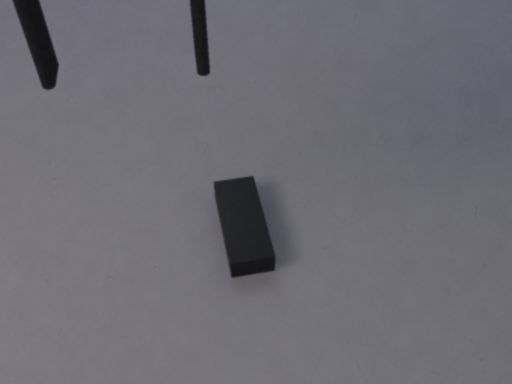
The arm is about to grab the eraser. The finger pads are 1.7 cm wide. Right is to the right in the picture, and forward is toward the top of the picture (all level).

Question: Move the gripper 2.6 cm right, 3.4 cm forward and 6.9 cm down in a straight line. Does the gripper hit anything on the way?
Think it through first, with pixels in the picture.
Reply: Path of the gripper's tip: [127, 69] to [211, 141]
Height above the table: 12.6 cm to 5.7 cm
Nothing is in the way.
Answer: No.
